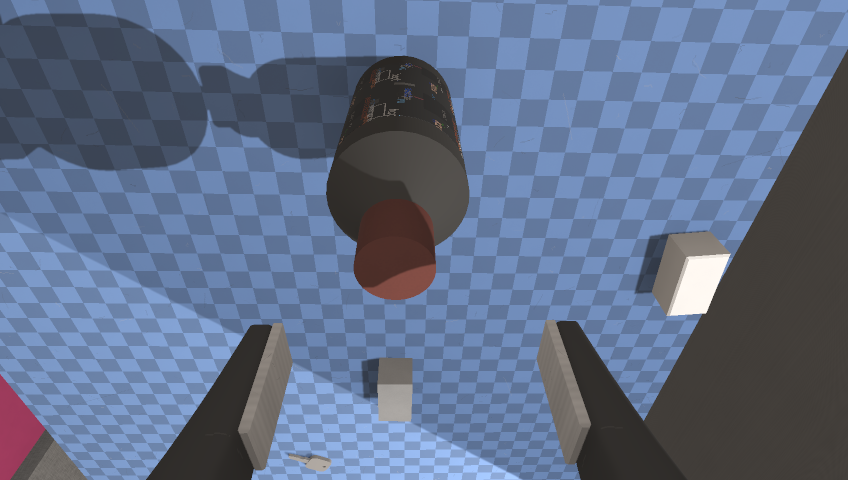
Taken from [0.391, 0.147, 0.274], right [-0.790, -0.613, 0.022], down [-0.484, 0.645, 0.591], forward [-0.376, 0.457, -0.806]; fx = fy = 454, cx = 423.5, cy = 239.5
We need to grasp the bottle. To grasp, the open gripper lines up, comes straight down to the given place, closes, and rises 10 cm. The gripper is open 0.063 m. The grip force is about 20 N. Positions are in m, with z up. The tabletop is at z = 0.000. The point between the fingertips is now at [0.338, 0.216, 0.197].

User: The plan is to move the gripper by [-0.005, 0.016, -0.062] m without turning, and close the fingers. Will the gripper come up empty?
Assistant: No.

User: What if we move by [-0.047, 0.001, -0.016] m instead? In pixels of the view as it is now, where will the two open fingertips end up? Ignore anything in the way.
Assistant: [432, 364] and [629, 361]

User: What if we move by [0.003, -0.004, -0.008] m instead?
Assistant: [291, 306] and [536, 303]
